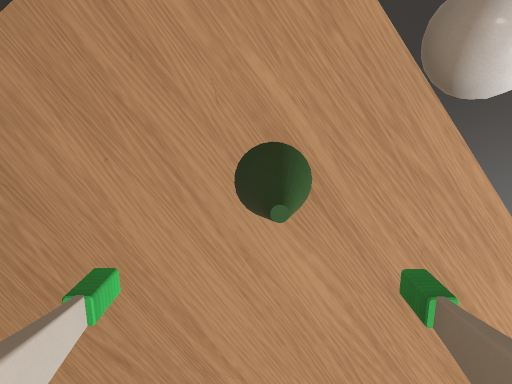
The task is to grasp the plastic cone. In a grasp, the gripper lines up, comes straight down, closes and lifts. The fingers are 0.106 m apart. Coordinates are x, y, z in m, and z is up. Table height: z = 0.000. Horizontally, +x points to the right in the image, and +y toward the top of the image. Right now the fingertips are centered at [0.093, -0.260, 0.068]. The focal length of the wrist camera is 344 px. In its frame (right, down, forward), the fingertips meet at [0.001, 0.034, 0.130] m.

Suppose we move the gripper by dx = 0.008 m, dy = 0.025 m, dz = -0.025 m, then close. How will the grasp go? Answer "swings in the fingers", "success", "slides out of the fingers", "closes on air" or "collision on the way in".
success
